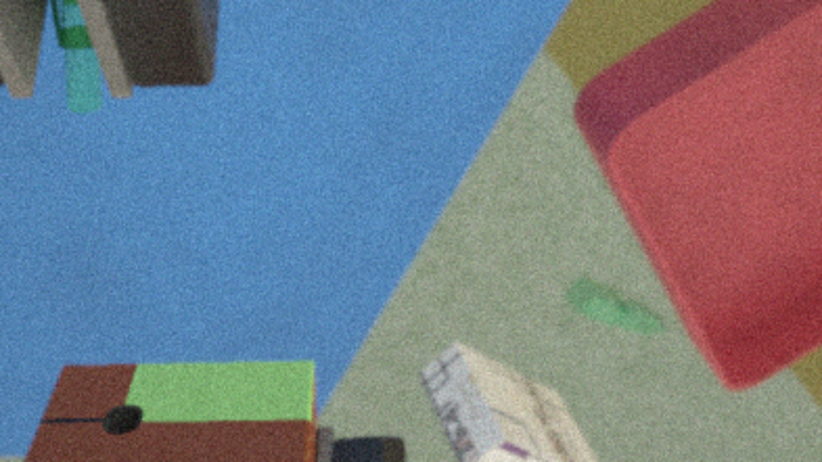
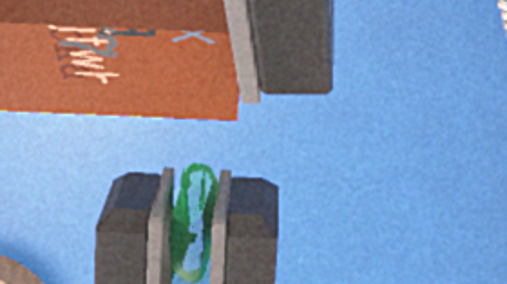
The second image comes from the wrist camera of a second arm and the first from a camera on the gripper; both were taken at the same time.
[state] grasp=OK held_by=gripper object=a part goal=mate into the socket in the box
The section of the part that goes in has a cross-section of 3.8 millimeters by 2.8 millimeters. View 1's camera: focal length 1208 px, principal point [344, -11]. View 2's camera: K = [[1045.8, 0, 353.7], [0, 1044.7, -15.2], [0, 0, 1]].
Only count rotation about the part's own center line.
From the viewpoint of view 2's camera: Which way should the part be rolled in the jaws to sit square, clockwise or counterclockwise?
Counterclockwise
